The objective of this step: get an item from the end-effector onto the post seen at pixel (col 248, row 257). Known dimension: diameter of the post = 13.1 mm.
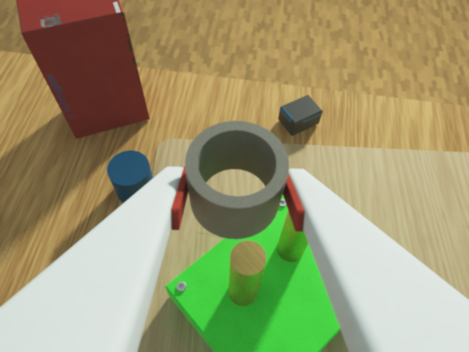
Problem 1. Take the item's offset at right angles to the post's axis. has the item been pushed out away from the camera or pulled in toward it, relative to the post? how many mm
pushed out away from the camera, 10.4 mm
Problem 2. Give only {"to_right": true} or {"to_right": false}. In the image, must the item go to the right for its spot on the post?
{"to_right": true}
